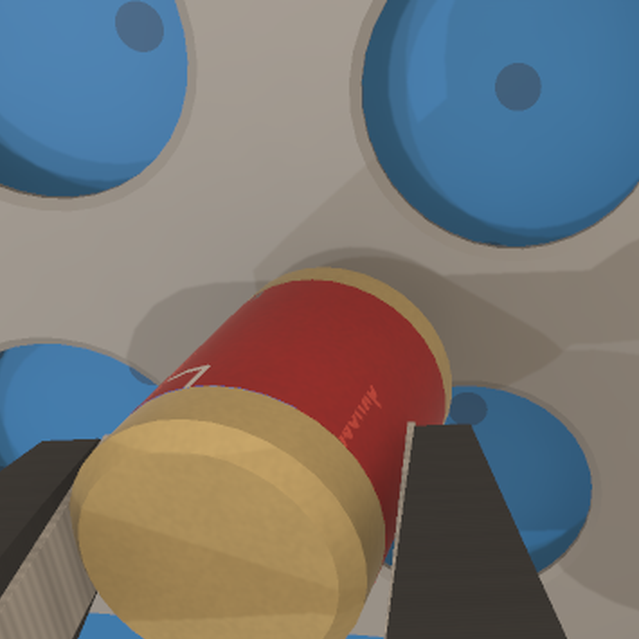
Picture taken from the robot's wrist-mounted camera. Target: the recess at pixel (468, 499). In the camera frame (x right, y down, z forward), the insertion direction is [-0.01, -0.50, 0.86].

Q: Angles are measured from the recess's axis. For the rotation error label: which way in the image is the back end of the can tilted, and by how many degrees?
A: Left, 10°
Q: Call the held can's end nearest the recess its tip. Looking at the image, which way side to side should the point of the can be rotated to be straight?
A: Left
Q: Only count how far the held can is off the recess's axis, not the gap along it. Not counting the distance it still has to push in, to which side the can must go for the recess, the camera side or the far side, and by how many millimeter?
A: To the far side, 21.3 mm.
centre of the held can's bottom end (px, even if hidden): (345, 369)
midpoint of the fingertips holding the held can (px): (267, 470)
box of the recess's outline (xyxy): [343, 389, 592, 596]
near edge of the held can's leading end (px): (353, 280)
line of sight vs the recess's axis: 34°
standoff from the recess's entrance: 6.4 mm
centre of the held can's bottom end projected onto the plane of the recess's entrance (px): (351, 347)
